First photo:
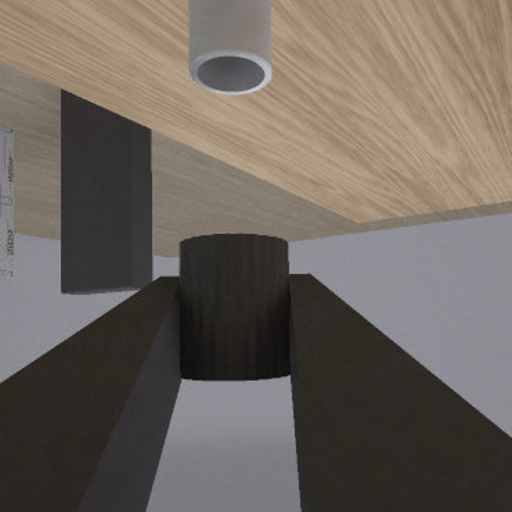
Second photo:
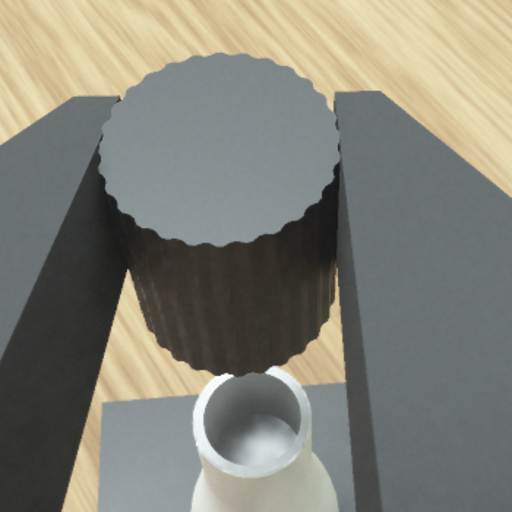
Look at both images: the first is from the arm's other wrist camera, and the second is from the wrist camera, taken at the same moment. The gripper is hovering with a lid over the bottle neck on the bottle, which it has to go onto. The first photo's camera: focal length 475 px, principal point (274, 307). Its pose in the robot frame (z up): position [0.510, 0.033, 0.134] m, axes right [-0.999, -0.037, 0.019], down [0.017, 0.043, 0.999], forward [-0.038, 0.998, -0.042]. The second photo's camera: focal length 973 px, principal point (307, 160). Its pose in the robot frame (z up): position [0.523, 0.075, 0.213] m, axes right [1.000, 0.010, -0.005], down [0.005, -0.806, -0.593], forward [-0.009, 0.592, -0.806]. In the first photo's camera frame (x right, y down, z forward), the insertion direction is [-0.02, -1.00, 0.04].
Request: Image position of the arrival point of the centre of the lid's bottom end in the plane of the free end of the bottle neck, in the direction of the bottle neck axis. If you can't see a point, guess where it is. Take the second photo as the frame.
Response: (252, 403)
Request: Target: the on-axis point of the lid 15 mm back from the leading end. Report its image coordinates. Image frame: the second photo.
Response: (228, 211)
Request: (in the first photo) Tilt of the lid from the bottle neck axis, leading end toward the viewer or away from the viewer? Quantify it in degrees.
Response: 0°
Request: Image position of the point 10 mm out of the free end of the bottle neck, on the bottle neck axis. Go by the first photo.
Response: (231, 124)
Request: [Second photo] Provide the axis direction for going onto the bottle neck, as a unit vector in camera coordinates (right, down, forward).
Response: [0.00, 0.59, 0.81]
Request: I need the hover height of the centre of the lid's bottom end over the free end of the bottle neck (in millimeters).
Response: 34 mm
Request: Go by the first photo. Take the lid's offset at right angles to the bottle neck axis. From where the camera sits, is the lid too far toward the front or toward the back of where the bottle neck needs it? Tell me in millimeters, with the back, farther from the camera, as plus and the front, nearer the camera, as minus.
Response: +2 mm
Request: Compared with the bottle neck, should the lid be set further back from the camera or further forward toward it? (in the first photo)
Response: Further forward
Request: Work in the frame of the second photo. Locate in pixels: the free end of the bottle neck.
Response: (252, 417)
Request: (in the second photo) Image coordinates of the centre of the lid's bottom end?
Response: (237, 285)
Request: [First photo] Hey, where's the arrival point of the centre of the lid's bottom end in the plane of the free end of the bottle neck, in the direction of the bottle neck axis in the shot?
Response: (231, 80)
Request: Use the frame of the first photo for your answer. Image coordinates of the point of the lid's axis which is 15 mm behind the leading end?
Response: (235, 318)
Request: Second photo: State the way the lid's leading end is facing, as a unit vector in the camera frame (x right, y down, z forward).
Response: [0.00, 0.59, 0.81]
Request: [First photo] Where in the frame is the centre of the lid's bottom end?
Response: (234, 244)
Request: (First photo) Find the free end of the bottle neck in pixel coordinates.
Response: (231, 75)
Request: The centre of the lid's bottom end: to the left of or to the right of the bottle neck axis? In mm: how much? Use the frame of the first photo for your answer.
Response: 0 mm
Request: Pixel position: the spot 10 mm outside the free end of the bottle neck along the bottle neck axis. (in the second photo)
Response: (248, 388)
